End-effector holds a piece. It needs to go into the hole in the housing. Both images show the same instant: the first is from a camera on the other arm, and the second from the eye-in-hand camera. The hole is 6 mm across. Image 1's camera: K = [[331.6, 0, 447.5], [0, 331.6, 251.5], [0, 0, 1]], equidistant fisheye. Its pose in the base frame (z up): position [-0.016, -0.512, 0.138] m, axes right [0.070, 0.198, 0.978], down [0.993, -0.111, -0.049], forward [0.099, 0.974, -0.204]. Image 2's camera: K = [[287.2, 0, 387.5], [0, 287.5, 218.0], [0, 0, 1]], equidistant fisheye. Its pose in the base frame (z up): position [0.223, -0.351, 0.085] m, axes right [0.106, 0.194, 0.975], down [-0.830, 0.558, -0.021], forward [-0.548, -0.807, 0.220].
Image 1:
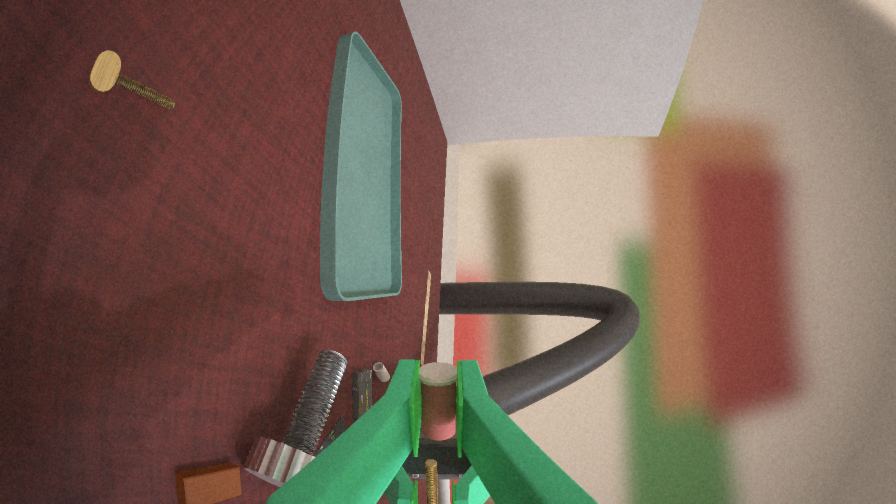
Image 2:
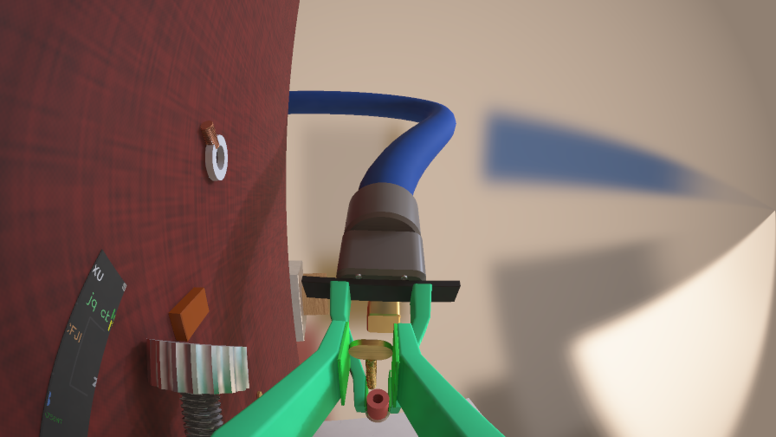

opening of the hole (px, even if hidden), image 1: (439, 430)
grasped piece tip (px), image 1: (430, 462)
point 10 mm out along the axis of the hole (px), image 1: (439, 449)
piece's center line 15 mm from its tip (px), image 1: (431, 486)
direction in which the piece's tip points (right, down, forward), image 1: [0.00, -0.99, -0.11]
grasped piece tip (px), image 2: (371, 385)
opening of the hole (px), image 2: (377, 398)
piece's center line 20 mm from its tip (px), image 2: (371, 369)
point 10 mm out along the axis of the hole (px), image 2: (378, 392)
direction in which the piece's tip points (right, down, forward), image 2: [-0.04, 0.83, 0.56]
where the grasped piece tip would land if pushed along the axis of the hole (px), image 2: (371, 395)
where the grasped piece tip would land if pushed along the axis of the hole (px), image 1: (429, 432)
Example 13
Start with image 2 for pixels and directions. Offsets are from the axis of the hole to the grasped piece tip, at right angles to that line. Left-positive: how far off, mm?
3.4 mm
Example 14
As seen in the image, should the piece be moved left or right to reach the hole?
Right
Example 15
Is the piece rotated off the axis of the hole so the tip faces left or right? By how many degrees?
0°
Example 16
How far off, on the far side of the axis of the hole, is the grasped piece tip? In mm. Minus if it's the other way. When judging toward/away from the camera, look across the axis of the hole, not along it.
1.7
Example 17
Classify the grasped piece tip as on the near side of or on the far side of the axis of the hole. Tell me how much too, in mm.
1.7 mm to the far side
